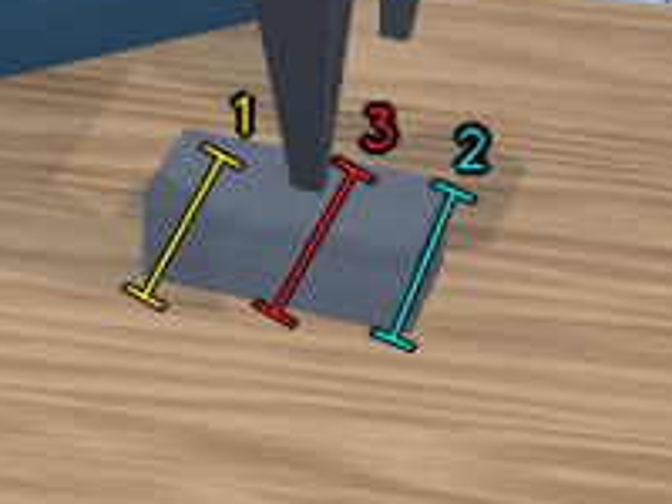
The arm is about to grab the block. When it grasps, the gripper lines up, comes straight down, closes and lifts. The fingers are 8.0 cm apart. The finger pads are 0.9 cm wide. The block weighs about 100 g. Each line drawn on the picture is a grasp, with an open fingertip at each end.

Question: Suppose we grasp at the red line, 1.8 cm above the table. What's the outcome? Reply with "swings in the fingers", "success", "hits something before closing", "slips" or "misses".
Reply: success
